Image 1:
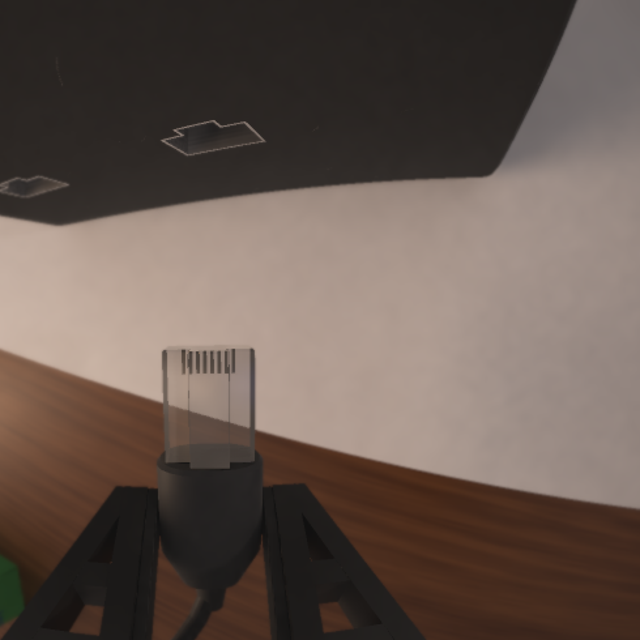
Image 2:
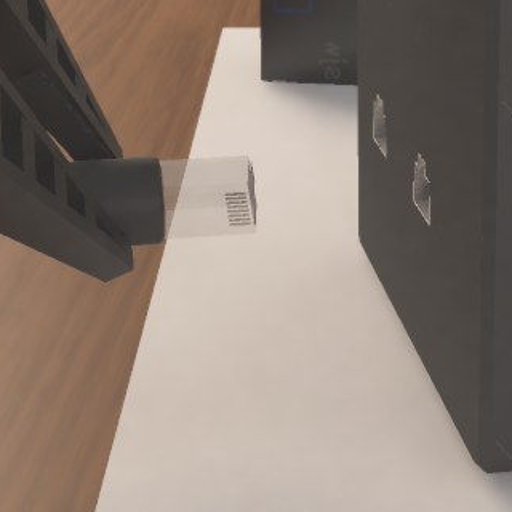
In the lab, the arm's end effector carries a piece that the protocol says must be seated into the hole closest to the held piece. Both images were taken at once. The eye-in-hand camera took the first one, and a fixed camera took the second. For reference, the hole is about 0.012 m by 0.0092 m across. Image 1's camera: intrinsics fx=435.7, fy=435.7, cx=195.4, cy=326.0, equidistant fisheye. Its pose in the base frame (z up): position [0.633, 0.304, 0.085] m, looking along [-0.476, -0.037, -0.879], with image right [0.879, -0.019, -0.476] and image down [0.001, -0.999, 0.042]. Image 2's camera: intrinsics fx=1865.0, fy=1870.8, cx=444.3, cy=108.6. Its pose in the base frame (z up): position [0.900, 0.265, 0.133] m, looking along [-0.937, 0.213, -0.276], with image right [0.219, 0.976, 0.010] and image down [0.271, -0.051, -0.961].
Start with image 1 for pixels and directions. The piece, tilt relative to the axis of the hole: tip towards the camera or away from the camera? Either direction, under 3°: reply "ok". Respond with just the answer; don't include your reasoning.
ok
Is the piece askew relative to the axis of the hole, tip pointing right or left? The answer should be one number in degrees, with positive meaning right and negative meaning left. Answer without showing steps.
0
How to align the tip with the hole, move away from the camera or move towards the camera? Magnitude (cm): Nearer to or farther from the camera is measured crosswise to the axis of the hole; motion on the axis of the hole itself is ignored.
Away, 0.05 cm
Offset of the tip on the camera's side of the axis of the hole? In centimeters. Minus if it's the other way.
0.05
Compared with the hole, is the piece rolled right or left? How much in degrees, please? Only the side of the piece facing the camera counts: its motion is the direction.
Right, 27°
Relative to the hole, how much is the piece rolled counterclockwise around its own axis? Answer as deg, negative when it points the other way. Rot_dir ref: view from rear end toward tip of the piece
-27
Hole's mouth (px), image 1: (213, 139)
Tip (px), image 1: (208, 347)
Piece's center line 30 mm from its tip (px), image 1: (210, 548)
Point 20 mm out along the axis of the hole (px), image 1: (217, 281)
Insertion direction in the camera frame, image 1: [-0.02, -1.00, -0.04]
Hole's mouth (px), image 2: (421, 191)
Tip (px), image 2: (251, 194)
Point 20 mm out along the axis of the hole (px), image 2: (304, 199)
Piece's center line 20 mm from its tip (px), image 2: (129, 201)
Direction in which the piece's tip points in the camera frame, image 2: [0.98, -0.05, 0.21]
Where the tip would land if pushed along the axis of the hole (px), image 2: (420, 183)
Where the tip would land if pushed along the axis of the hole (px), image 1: (203, 138)
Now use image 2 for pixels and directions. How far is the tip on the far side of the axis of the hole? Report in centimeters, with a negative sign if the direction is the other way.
0.06
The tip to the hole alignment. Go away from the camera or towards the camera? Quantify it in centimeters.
Towards, 0.06 cm
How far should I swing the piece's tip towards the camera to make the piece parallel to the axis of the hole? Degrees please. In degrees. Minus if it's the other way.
0
